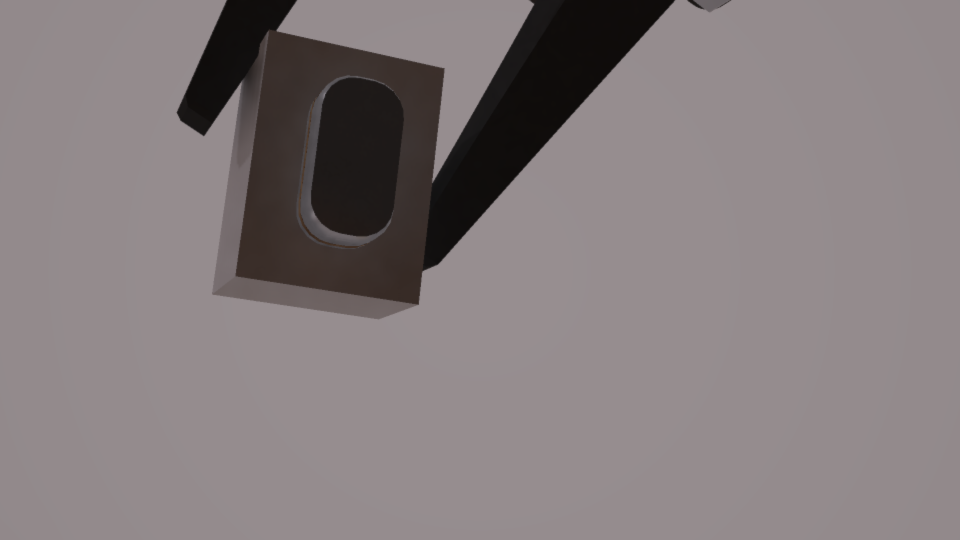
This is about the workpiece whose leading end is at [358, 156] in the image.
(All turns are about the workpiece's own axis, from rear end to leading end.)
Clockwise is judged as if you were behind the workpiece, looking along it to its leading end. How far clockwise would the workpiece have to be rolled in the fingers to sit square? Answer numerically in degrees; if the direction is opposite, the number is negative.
-24

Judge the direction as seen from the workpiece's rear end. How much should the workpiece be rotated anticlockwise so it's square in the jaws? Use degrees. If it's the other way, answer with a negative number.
24

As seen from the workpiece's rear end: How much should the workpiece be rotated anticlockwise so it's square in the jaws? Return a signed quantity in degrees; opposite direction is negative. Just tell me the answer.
24
